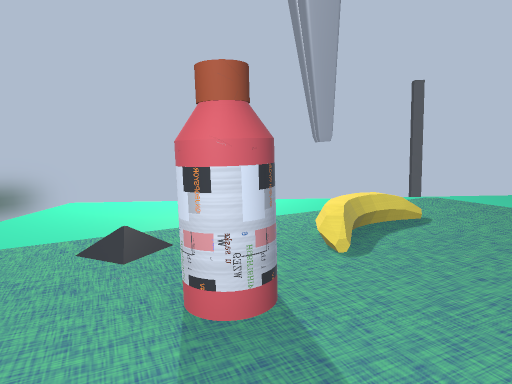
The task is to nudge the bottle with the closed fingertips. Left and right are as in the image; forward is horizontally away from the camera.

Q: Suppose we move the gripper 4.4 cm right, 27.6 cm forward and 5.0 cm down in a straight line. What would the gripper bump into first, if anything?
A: Nothing
